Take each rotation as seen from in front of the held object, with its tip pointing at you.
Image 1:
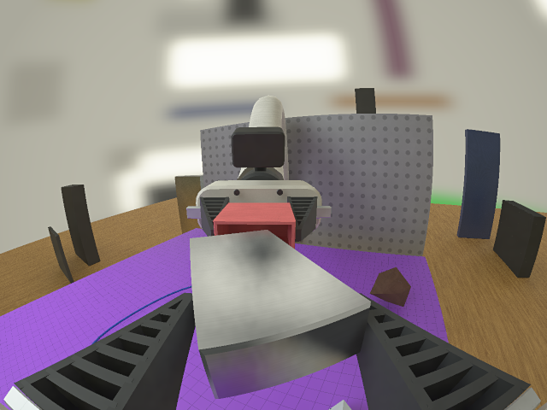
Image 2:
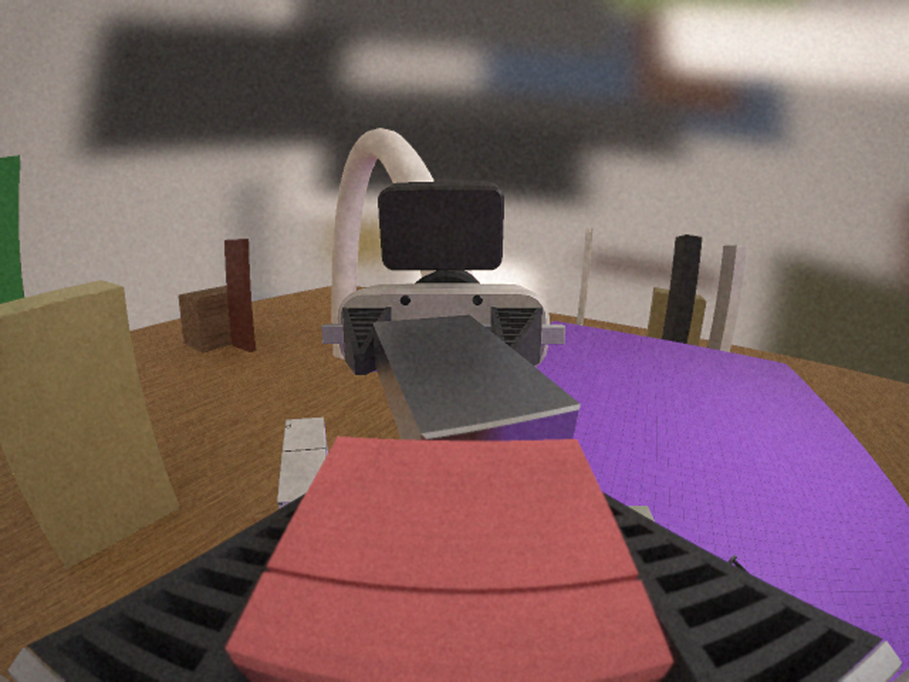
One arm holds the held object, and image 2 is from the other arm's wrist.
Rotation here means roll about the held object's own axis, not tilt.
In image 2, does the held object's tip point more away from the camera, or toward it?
Toward

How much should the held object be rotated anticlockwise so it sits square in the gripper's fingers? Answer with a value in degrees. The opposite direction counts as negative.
+2

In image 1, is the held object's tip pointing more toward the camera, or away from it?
Away
